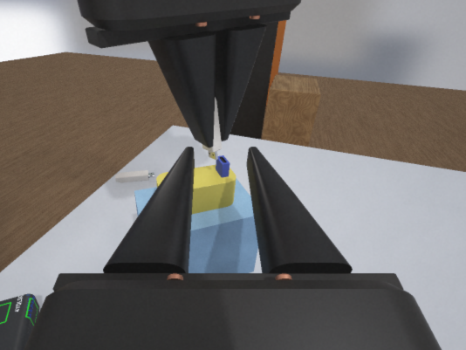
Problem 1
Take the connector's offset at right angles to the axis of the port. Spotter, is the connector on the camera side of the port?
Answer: Yes

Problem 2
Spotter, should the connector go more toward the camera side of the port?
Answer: No

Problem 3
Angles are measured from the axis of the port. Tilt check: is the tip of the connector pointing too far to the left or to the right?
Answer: right

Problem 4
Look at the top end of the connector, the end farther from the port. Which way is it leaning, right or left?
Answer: Left

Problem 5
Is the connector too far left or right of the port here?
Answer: left

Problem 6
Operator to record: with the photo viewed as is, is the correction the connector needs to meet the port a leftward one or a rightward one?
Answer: Rightward
